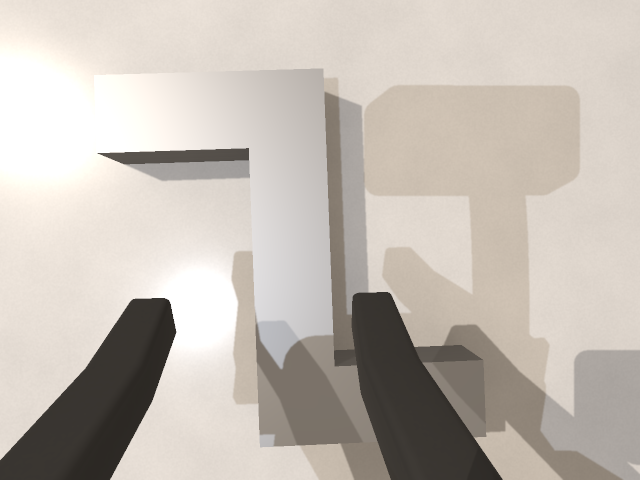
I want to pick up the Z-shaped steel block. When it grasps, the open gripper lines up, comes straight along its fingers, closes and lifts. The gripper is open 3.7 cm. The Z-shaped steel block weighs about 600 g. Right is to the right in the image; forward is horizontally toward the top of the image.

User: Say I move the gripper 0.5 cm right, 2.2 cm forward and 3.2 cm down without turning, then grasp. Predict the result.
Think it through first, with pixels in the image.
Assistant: Open fingertips: (224, 219) and (358, 216)
Their height above the table: 1.9 cm
Way in: clear.
The fingers overlap it by 0.3 cm from their tips.
Width at the pads: 2.0 cm
Once gripped, the pads press on it head-on.
Weight: about 600 g
Center of mass: (292, 256)
The pads can hold that.
Answer: It's held firmly, and lifts cleanly.

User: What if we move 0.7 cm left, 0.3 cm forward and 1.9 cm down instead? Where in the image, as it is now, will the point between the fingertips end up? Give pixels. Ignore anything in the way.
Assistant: (241, 289)

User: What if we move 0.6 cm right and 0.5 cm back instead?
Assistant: (294, 337)
